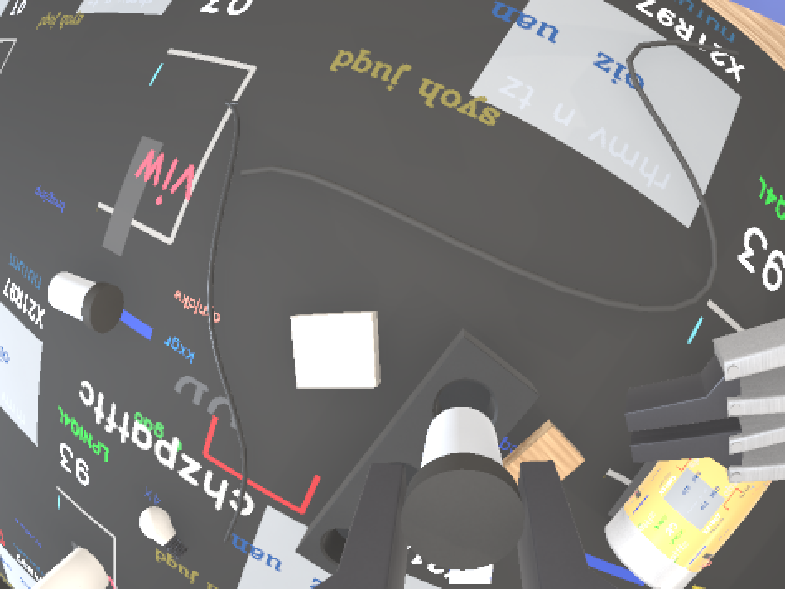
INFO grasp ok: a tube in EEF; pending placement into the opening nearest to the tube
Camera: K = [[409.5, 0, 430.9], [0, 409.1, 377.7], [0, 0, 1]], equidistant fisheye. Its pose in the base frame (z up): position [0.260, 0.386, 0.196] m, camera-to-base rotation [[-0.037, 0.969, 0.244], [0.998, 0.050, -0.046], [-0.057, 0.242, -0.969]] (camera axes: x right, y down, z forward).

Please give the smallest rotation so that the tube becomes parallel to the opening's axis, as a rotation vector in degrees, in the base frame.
[0, 0, 0]
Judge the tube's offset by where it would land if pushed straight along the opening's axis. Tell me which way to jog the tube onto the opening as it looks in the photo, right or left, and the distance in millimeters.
Right, 2 millimeters
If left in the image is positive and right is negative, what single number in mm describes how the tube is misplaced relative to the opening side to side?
+2 mm
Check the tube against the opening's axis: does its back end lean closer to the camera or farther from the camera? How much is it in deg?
0°
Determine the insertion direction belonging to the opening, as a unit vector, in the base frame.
[0.00, 0.00, -1.00]
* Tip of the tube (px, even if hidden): (461,438)
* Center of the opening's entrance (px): (465,410)
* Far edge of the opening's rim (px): (466,437)
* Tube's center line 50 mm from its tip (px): (462,515)
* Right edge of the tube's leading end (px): (492,436)
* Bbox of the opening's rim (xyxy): [435, 381, 495, 437]
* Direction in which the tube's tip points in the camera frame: [0.06, -0.24, 0.97]
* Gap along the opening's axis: 33 mm
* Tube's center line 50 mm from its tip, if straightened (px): (463,515)
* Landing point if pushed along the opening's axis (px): (460,409)
